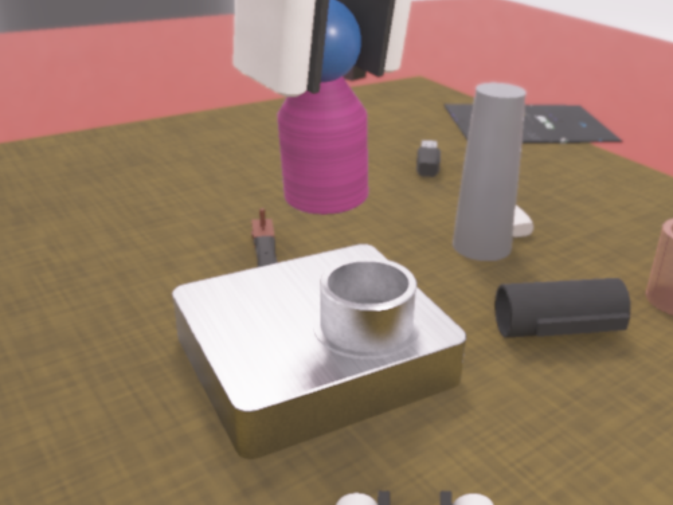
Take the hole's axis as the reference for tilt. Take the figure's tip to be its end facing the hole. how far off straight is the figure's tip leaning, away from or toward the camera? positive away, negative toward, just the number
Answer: +3°

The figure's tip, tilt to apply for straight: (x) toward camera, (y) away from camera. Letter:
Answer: x

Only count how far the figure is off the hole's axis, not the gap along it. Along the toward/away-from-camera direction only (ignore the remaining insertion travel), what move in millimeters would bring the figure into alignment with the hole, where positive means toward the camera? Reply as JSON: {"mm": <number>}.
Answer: {"mm": 6.4}

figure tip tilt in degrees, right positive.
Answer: 3

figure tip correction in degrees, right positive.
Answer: -3

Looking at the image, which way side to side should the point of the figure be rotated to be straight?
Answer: Left

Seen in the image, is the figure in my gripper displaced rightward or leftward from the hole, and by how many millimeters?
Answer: Leftward, 12.7 mm

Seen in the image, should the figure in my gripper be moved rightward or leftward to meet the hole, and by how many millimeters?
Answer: Rightward, 12.7 mm
